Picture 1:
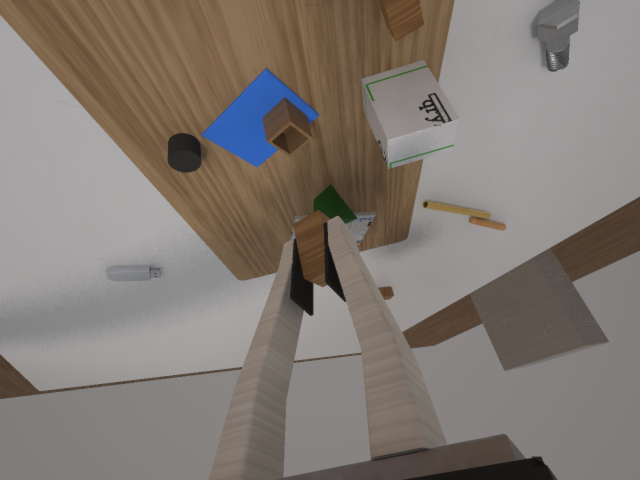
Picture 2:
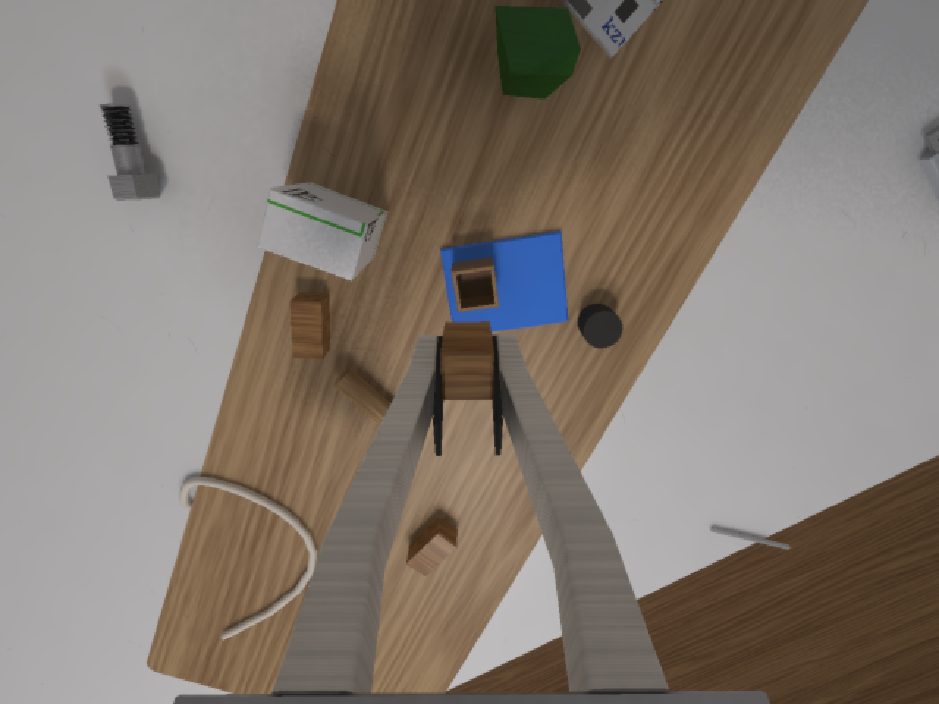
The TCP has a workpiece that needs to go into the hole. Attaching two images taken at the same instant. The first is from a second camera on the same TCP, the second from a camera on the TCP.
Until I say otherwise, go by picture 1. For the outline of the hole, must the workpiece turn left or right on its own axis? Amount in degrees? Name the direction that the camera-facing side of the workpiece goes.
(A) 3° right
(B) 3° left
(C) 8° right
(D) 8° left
D
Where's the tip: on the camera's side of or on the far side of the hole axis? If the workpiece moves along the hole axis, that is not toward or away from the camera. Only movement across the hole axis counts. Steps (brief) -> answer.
Picture 1: tip at (313, 221), hole at (290, 140)
Picture 2: tip at (467, 341), hole at (475, 289)
Let g be the gap along the axis, d the offset away from picture 1's camera, and s the offset to the right in picture 1
s ≈ 2.3 mm
In picture 1 it looks 40.5 mm out along the axis: 0.69 g + 0.73 d - 0.01 s = 40.5
In picture 2 it looks 18.0 mm out along the axis: 0.24 g - 0.84 d - 0.48 s = 18.0
Solving: g = 63.6 mm, d = -4.6 mm
Answer: Camera's side
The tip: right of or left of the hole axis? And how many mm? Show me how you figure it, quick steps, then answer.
Tip at (313, 221), hole at (290, 140)
Gap along the axis ≈ 63.9 mm
Pushed straight in, it lands at (292, 133)
Its miss has a component of 3.9 px right
Scale that way ≈ 1.67 px/mm
Offset = 3.9 / 1.67 = 2.3 mm
Answer: Right, 2.3 mm
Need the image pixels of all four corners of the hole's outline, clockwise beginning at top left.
(271, 141), (290, 125), (308, 138), (289, 154)
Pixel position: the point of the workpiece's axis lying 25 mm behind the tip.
(324, 265)
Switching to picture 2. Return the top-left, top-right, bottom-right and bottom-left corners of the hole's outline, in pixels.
(455, 275), (490, 269), (495, 303), (461, 308)
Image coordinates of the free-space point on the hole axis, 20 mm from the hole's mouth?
(476, 300)
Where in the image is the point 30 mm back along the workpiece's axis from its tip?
(467, 375)
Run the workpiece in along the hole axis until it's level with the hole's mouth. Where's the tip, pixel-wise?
(466, 296)
